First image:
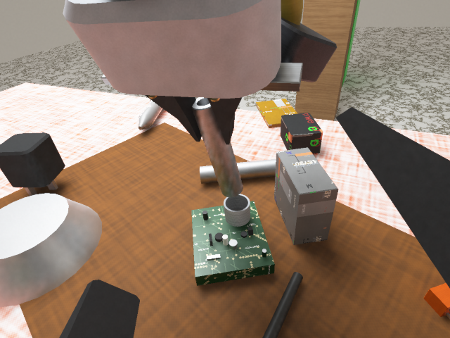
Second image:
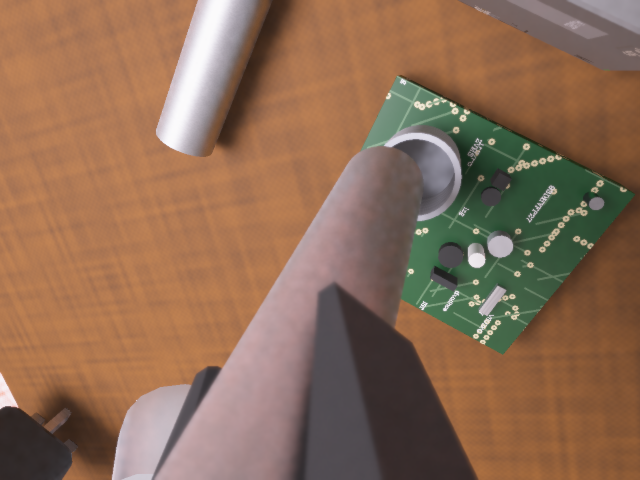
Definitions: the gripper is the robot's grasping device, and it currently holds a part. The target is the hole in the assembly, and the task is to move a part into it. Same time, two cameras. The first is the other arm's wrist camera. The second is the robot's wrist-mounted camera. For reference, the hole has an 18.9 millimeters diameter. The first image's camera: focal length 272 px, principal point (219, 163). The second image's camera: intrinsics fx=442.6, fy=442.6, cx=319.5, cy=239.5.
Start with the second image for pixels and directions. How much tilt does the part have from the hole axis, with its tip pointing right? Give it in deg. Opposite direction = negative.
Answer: 1

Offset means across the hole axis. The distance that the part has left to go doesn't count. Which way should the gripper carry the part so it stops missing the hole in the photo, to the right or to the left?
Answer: It should carry it to the right.

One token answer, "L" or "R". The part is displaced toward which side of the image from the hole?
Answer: L

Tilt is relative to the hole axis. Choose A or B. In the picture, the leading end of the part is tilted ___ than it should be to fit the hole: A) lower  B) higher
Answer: B

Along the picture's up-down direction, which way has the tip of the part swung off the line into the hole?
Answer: Upward
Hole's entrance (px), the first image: (236, 202)
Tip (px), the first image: (232, 188)
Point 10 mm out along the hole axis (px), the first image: (236, 193)
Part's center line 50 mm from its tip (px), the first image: (217, 140)
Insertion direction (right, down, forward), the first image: [0.08, 0.81, 0.58]
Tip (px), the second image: (382, 185)
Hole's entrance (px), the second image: (414, 178)
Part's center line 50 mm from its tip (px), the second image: (320, 339)
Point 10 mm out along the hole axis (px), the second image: (410, 188)
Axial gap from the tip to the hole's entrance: 10.2 mm
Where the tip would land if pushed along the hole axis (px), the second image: (388, 175)
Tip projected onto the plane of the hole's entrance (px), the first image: (232, 198)
